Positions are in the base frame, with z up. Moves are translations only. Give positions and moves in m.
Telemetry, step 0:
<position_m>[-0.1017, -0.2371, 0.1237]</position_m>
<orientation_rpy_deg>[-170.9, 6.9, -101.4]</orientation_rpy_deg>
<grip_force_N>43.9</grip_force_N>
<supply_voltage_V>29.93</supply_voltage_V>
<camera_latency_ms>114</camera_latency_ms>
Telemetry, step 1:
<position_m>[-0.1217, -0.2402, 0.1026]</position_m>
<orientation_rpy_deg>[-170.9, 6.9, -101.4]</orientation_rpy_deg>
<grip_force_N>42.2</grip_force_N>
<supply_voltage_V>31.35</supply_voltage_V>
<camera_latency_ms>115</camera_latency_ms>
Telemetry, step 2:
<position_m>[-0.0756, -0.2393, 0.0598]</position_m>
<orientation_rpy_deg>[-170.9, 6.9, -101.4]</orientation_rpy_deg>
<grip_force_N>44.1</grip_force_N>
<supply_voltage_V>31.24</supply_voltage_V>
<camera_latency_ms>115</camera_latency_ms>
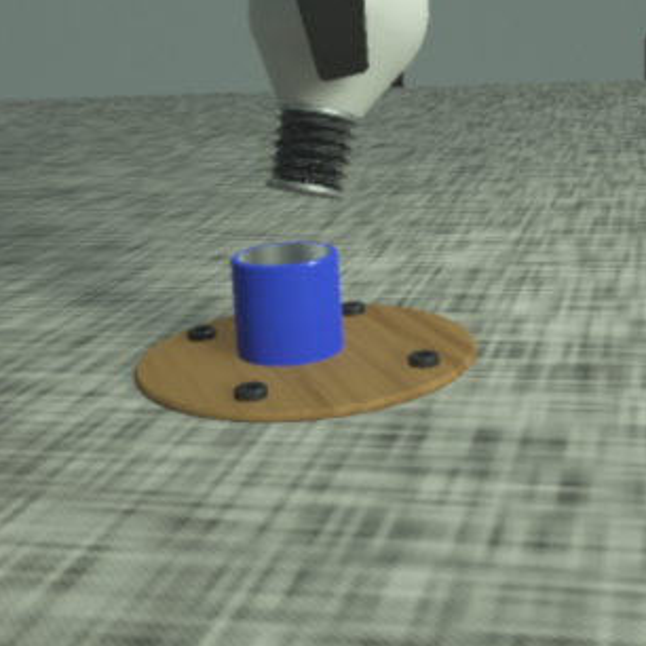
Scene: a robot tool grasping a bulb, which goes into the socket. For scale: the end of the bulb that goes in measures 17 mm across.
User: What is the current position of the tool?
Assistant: [-0.0756, -0.2393, 0.0598]

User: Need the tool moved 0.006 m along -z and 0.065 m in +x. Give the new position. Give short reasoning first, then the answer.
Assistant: Now at [-0.0756, -0.2393, 0.0598]
Move by [0.0650, 0.0000, -0.0060]
x: -0.0756 + 0.0650 = -0.0106
y: -0.2393 + 0.0000 = -0.2393
z: 0.0598 - 0.0060 = 0.0538
Answer: [-0.0106, -0.2393, 0.0538]

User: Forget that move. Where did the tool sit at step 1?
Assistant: [-0.1217, -0.2402, 0.1026]

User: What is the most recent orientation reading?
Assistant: [-170.9, 6.9, -101.4]
